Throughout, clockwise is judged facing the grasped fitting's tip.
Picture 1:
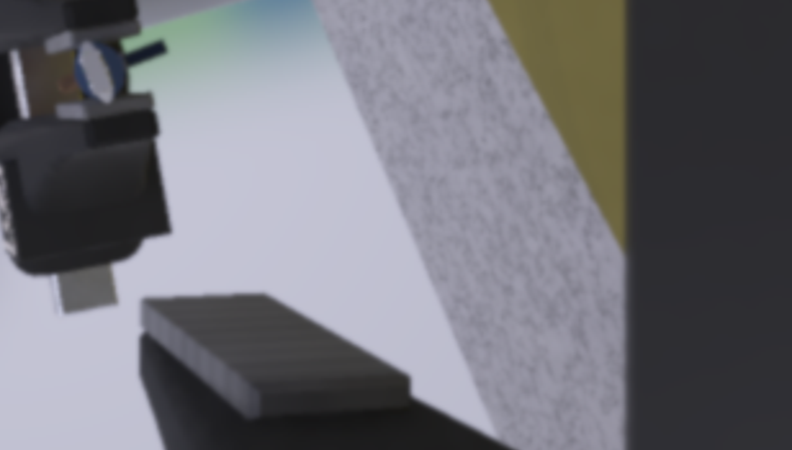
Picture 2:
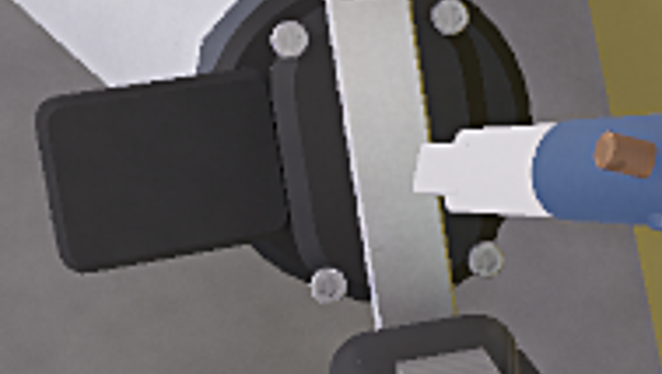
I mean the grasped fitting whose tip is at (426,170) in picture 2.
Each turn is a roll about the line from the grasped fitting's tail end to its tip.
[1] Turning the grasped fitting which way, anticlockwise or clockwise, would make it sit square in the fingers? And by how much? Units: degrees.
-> 12° clockwise
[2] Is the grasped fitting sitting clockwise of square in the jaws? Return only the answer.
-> no
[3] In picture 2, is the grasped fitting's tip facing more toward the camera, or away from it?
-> away
